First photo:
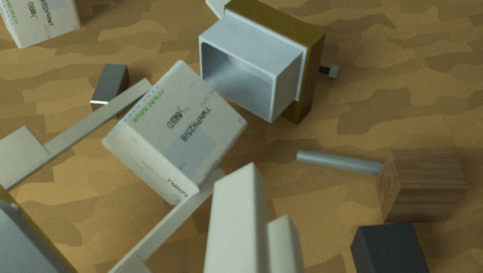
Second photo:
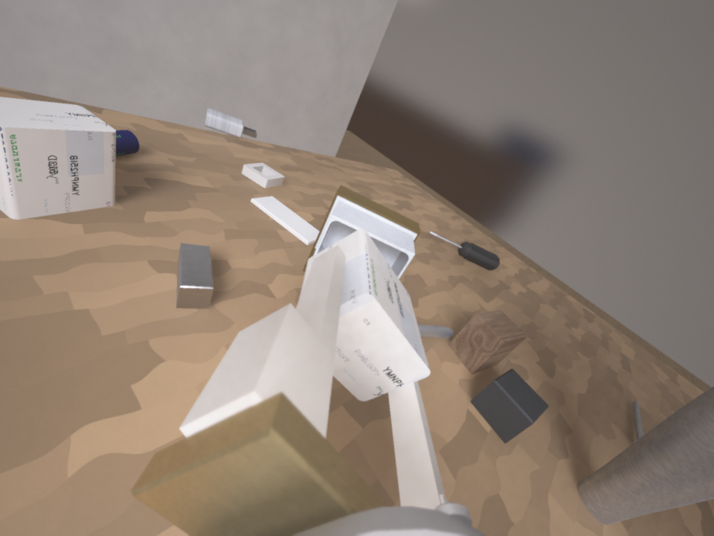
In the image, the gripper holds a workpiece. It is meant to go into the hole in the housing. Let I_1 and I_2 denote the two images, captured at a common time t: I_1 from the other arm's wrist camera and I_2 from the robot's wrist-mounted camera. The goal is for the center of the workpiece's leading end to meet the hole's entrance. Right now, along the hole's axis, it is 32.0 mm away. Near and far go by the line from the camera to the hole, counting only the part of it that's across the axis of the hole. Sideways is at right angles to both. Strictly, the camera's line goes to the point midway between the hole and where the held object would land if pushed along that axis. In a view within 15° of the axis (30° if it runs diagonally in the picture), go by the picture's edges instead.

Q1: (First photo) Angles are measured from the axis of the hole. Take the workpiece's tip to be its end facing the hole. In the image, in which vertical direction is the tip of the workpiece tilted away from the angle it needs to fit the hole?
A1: Up
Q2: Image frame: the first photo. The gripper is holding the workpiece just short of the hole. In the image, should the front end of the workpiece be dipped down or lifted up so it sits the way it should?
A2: down
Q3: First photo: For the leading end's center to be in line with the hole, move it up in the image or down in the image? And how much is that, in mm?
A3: Down, 3.1 mm
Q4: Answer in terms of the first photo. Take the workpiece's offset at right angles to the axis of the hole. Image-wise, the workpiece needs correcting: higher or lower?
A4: Lower
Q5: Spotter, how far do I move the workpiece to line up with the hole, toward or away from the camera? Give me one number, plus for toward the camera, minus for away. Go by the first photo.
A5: -6.6 mm
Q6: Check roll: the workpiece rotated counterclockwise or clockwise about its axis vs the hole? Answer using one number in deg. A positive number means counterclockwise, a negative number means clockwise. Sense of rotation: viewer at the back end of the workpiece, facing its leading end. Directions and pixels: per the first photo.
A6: -33
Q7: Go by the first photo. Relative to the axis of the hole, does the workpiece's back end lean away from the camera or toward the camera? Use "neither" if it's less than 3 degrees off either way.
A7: Toward
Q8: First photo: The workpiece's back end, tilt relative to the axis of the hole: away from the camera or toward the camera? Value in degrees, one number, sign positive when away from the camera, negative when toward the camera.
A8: -5
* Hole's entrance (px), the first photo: [235, 80]
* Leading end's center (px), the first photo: [201, 104]
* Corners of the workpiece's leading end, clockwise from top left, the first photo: [180, 58], [249, 124], [219, 144], [155, 85]
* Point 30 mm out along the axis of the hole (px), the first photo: [202, 110]
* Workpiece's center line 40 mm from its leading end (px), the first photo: [159, 153]
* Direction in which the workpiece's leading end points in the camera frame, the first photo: [0.48, -0.66, 0.58]
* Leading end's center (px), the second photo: [360, 280]
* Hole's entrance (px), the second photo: [359, 260]
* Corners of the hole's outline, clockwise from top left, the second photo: [332, 218], [411, 255], [384, 298], [311, 265]
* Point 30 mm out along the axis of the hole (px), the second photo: [353, 287]
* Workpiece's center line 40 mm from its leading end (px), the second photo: [363, 337]
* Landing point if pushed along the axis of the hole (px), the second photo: [366, 252]
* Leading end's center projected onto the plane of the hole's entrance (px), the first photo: [236, 72]
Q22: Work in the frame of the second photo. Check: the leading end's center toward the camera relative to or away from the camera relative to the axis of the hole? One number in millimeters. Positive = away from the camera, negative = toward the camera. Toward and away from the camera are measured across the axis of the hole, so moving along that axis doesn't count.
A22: -6.8
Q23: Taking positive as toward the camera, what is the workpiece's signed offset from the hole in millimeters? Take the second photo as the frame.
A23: +6.8 mm
